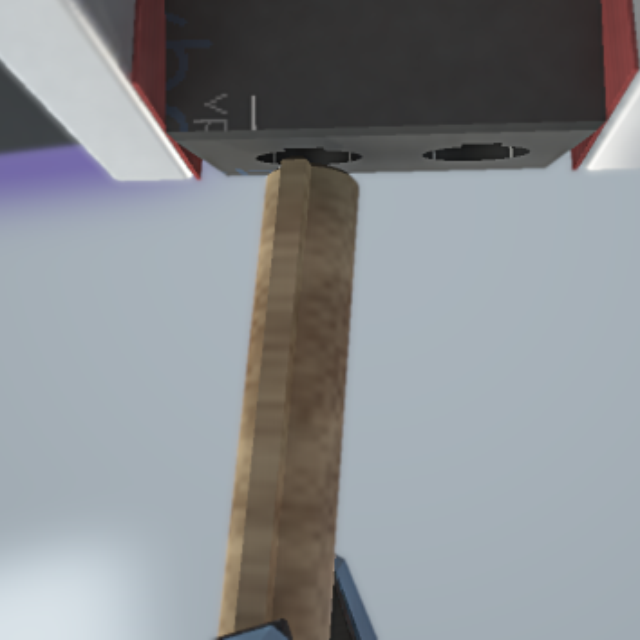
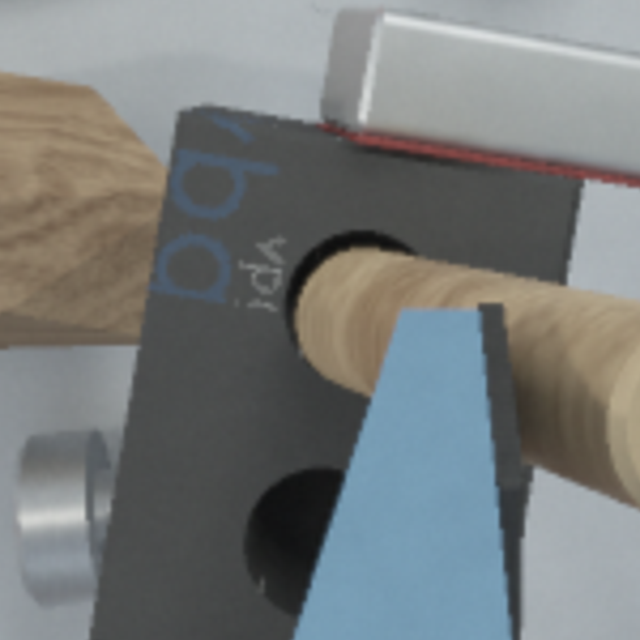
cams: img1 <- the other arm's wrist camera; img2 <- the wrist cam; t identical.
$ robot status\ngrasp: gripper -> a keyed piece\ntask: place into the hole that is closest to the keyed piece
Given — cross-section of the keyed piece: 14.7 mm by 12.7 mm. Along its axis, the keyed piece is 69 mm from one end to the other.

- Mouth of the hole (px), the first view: (309, 158)
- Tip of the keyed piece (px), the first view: (313, 179)
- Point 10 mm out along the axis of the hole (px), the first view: (310, 232)
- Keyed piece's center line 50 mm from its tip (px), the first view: (278, 577)
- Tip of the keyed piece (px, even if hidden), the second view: (361, 317)
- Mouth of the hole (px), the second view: (361, 307)
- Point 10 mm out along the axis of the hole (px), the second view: (362, 321)
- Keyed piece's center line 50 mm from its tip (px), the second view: (583, 384)
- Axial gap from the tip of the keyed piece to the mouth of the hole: 2.9 mm
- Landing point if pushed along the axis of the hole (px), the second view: (360, 313)
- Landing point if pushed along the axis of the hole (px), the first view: (313, 157)
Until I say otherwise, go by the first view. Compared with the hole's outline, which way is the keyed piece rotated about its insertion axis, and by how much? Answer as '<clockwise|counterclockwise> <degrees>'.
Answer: counterclockwise 13
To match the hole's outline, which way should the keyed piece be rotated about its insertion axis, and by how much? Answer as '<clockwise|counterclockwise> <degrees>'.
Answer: clockwise 13
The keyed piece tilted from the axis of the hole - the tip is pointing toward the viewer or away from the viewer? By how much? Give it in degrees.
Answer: Away, 16°
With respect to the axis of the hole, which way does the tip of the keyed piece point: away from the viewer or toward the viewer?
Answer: Away
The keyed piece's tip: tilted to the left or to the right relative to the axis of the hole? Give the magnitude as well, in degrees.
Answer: Right, 6°
